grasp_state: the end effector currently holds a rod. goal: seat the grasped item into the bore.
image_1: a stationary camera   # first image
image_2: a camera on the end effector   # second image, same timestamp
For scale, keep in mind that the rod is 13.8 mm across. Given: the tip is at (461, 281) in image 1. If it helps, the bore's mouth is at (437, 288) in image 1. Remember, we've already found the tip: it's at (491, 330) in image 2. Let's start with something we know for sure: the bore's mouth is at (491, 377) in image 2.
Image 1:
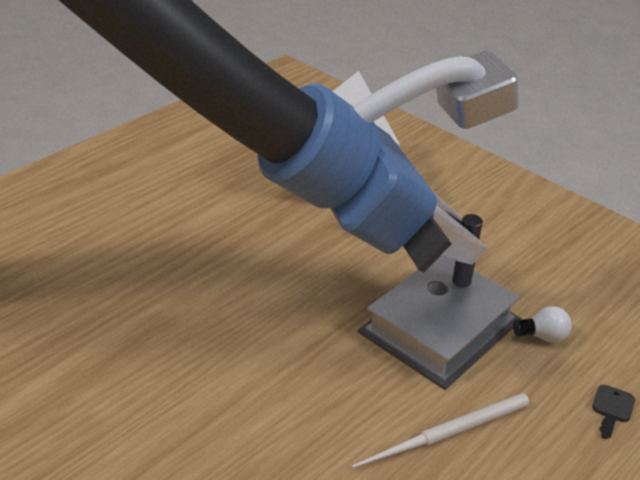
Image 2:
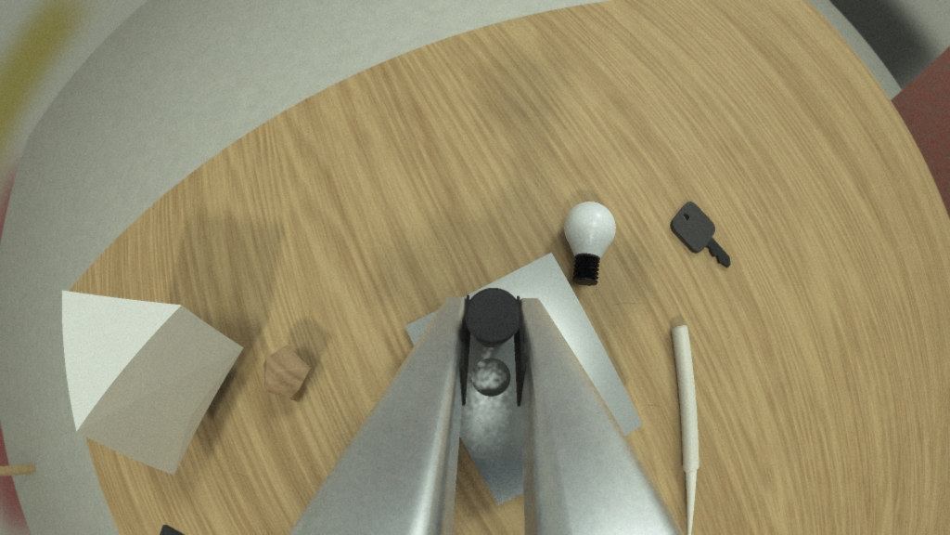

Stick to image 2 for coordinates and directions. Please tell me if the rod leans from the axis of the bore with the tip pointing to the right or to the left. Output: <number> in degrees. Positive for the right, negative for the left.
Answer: 0
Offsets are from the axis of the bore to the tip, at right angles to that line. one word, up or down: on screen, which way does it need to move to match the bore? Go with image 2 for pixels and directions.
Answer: down
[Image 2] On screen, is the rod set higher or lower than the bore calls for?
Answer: higher
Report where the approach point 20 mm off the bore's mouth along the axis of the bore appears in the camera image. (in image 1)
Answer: (441, 266)
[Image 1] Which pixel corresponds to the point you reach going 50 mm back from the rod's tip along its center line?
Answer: (471, 225)
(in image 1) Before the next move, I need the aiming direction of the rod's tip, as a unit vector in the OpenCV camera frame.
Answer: [-0.03, 0.78, 0.63]
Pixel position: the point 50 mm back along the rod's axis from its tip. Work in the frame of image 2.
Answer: (493, 317)
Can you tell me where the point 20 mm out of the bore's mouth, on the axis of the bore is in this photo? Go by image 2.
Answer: (491, 380)
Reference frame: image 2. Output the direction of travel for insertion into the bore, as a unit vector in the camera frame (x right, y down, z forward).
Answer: [0.02, 0.25, 0.97]
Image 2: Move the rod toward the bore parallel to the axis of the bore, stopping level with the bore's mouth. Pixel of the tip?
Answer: (491, 330)
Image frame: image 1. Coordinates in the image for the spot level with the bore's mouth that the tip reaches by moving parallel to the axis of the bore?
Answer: (461, 283)
